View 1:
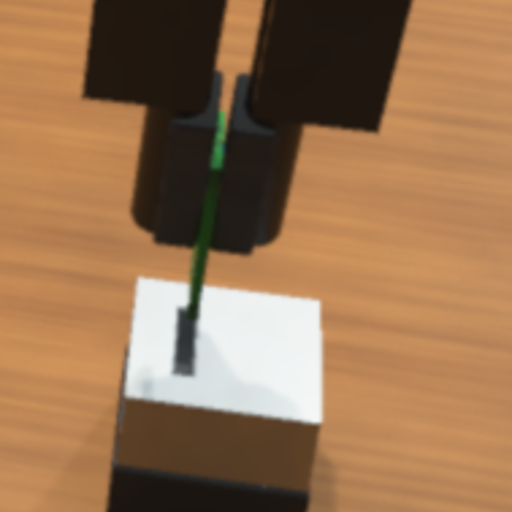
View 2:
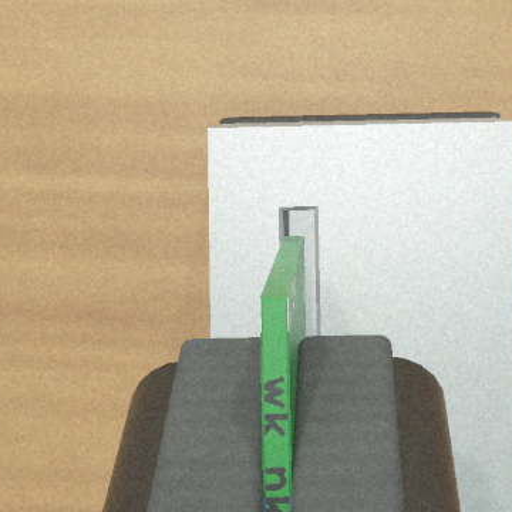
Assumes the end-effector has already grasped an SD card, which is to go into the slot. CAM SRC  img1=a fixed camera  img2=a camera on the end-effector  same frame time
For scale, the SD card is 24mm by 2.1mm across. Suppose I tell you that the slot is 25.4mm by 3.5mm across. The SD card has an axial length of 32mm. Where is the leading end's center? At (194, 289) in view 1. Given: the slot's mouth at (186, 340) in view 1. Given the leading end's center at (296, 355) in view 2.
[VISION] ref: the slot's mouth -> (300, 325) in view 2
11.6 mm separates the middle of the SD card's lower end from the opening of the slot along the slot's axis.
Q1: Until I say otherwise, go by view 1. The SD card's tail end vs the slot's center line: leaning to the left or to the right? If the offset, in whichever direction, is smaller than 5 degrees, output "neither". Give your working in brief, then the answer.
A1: Leading end at (194, 289)
30 mm back along its center line: (216, 148)
If it were straight, that would be at (216, 148)
The difference has a component of 0.6 px to the right
At about 5.63 px/mm, that's 0.6 / 5.63 = 0.1 mm
Its tail end leans asin(0.1 / 30) = 0° that way
=> neither

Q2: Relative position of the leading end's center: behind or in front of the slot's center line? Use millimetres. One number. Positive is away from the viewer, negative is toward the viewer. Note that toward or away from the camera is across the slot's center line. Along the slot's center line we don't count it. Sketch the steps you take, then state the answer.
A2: View 1: leading end at (194, 289), slot at (186, 340)
View 2: leading end at (296, 355), slot at (300, 325)
Let g be the gap along the axis, d the offset away from view 1's camera, and s the offset to the right in view 1
s ≈ 0.1 mm
In view 1 it looks 9.7 mm out along the axis: 0.87 g + 0.5 d = 9.7
In view 2 it looks 3.0 mm out along the axis: 0.21 g - 0.96 d - 0.18 s = 3.0
Solving: g = 11.5 mm, d = -0.6 mm
=> -0.6
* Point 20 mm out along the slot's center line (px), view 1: (200, 249)
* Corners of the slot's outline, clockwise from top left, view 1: (179, 306), (197, 309), (193, 376), (173, 373)
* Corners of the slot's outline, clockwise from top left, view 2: (282, 211), (314, 210), (318, 441), (287, 441)
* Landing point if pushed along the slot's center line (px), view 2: (301, 330)
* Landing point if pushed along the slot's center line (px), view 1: (186, 342)

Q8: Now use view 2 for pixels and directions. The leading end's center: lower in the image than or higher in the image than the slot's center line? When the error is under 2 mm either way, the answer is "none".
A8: none
